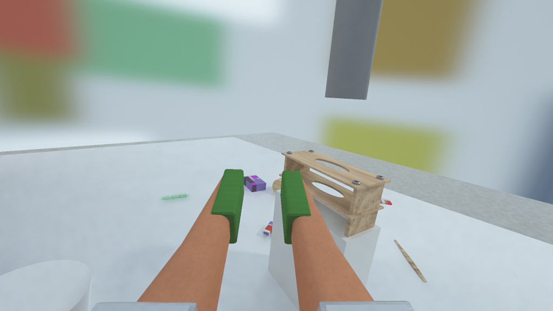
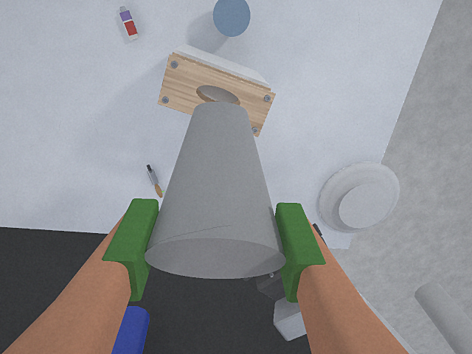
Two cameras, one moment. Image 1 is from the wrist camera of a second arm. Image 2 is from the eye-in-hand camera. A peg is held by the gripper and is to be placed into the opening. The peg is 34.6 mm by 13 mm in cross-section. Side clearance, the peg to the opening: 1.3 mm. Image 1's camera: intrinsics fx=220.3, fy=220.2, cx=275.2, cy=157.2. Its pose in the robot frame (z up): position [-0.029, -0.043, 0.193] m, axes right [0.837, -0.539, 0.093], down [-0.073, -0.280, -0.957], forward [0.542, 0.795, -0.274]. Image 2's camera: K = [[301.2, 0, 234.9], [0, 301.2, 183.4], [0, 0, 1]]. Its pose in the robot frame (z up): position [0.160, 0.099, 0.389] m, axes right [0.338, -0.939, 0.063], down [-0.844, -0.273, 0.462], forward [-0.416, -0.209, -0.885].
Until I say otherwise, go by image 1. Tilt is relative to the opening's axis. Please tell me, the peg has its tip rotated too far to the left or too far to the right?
Too far to the right.
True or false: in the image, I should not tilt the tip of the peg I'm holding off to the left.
False
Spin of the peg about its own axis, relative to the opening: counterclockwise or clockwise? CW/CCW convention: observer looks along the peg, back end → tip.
counterclockwise
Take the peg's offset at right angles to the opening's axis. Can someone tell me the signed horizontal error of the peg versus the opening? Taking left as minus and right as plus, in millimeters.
+1.6 mm
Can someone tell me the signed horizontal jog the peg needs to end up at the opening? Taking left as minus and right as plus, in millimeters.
-1.6 mm
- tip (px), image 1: [344, 98]
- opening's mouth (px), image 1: [331, 164]
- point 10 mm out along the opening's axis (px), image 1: [332, 153]
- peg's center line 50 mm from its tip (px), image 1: [354, 28]
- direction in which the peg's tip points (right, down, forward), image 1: [-0.06, 0.96, 0.27]
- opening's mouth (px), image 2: [218, 97]
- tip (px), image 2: [220, 111]
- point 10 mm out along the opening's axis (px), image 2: [218, 100]
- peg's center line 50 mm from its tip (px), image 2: [220, 137]
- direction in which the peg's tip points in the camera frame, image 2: [-0.03, -0.47, 0.88]
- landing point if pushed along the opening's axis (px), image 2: [219, 94]
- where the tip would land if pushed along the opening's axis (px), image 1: [333, 164]
